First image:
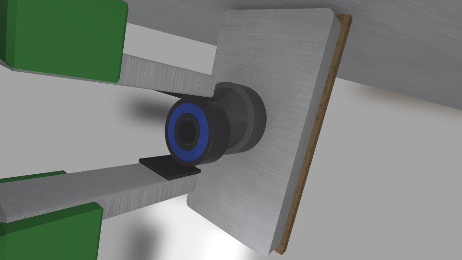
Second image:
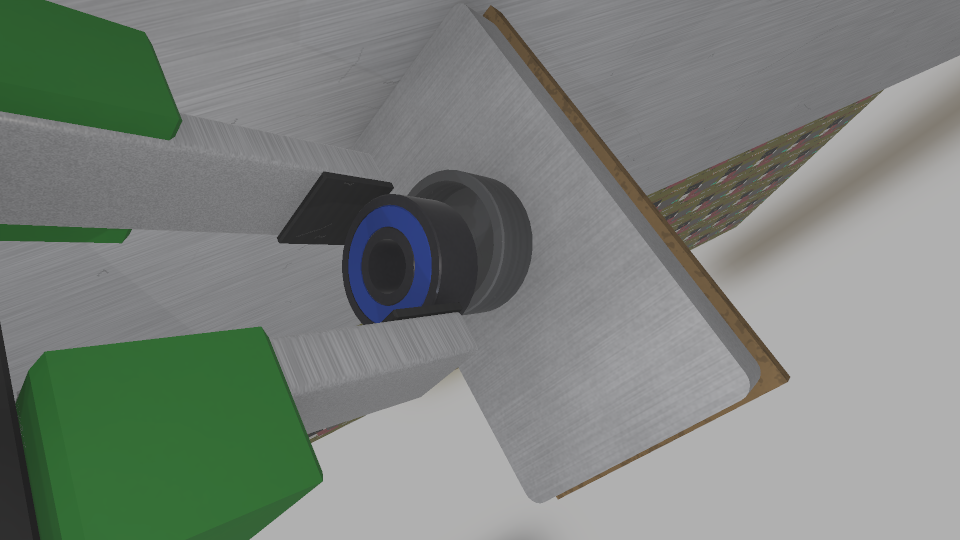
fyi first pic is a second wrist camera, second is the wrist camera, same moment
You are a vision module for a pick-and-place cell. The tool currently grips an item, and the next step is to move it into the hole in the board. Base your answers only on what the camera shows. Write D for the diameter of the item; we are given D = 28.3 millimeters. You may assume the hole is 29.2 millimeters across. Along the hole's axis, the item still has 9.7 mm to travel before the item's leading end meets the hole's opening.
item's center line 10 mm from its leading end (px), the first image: (188,131)
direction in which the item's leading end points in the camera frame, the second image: [0.60, -0.01, 0.80]
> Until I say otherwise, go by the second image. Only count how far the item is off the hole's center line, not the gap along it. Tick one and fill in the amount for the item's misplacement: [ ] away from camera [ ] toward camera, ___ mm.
Toward camera, 3.7 mm
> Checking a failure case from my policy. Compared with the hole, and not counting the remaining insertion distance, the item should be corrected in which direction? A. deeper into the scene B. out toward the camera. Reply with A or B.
A
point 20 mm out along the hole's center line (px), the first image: (190,117)
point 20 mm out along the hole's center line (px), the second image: (376,240)
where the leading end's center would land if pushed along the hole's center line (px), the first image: (218,131)
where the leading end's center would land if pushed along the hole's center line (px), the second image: (454,265)
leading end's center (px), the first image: (204,131)
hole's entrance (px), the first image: (222,118)
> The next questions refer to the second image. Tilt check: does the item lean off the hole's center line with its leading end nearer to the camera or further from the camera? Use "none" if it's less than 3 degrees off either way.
none
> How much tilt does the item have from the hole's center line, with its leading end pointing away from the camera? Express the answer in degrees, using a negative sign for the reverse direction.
0
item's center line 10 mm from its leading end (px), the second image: (390,266)
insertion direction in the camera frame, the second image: [0.60, -0.01, 0.80]
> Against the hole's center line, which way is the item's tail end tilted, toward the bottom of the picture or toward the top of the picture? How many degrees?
0 degrees
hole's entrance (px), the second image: (442,243)
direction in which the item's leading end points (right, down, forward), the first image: [0.59, 0.00, 0.81]
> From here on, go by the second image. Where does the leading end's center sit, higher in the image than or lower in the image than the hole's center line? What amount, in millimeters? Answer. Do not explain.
lower, 5.1 mm
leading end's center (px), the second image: (425,266)
